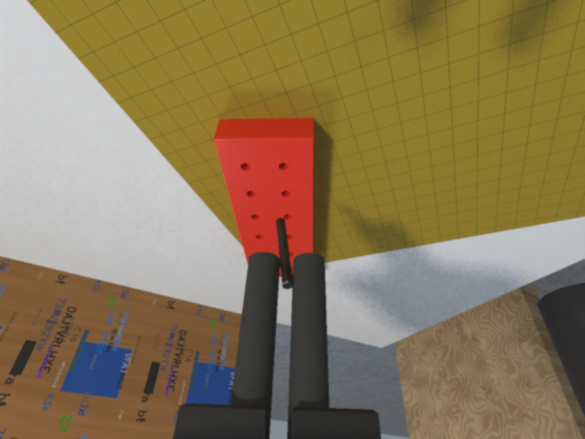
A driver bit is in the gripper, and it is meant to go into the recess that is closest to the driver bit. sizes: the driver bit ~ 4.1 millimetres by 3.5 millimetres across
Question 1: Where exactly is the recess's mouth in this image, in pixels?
[283, 166]
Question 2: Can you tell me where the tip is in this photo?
[280, 221]
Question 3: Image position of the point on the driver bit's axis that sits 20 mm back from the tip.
[284, 255]
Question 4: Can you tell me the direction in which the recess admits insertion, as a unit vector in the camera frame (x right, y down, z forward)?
[0.03, -0.78, 0.62]
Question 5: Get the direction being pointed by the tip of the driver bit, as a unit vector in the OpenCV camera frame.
[-0.10, -0.60, 0.80]
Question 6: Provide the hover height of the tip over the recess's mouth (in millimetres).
28.9
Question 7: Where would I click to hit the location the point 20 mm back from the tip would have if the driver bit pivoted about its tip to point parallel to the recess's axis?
[277, 264]
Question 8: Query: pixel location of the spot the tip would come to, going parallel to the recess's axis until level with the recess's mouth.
[283, 170]
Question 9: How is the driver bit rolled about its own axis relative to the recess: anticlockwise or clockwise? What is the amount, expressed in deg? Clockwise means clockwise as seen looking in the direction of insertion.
Unclear from this view: probably between 21.0° clockwise and 13.0° anticlockwise. A closer look or another angle would help.
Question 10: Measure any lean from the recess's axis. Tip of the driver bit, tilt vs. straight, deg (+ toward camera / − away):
-14.9°
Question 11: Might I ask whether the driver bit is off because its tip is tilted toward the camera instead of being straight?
No
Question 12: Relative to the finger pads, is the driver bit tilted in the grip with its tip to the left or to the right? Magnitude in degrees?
7.3° left
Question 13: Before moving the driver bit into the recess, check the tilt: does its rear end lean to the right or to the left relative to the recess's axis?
Right
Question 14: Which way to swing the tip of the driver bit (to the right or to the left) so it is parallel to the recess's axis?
Right
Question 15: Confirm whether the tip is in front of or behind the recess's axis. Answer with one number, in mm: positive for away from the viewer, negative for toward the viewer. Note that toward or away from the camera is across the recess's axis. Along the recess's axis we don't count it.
2.3
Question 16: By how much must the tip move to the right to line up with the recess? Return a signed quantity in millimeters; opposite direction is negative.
-0.2
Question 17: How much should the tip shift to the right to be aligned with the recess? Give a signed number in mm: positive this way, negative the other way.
-0.2
